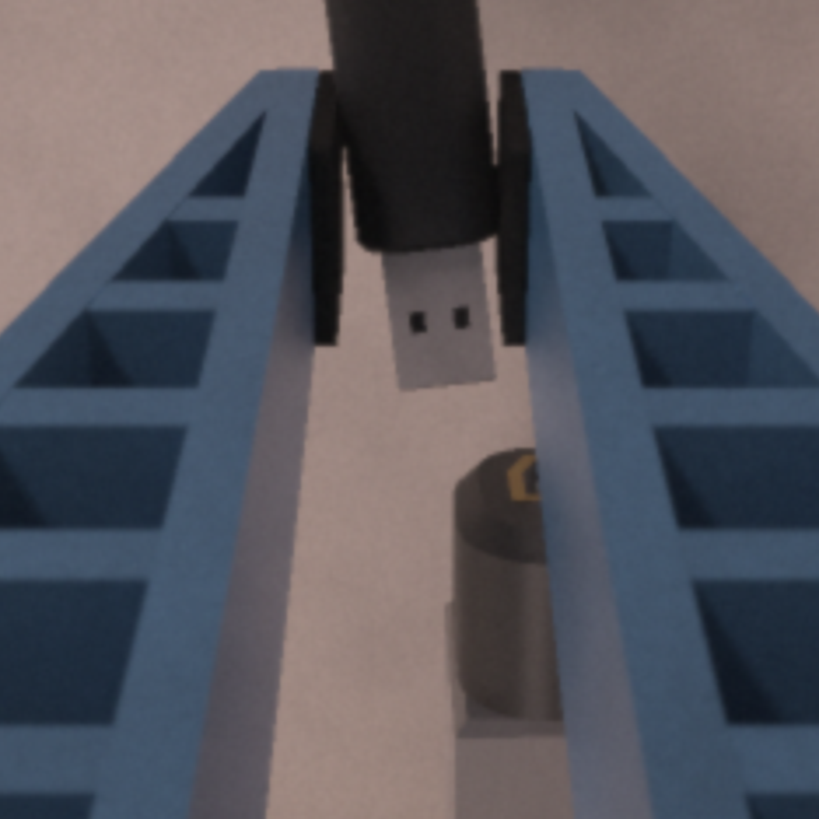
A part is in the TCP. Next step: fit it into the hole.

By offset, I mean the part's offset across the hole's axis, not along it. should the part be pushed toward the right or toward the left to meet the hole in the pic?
toward the right
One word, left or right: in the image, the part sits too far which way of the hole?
left
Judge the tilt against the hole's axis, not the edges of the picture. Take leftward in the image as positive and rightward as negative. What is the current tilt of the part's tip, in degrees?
-6°
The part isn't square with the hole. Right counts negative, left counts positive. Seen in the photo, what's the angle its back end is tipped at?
6°
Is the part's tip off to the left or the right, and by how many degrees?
The right, 6°
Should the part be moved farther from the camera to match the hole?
No
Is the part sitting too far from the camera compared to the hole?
Yes
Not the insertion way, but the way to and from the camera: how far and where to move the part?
2.5 mm closer to the camera
